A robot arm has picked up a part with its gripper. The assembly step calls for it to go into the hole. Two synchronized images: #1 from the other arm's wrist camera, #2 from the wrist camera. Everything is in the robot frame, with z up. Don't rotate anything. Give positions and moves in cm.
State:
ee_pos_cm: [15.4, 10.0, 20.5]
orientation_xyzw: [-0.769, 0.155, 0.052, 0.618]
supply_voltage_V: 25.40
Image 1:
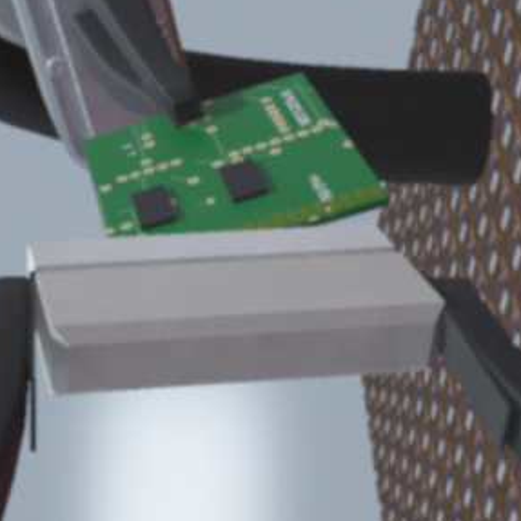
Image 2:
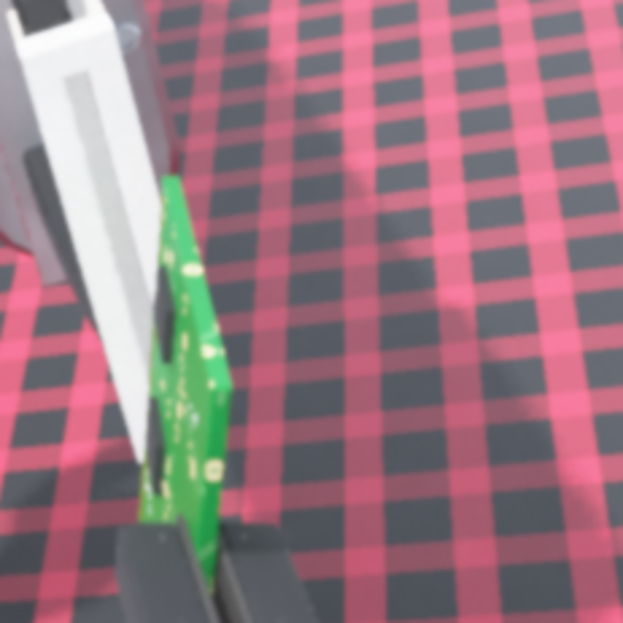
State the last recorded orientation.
[-0.769, 0.155, 0.052, 0.618]
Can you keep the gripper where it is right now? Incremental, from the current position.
[0.0, 0.0, 0.0]
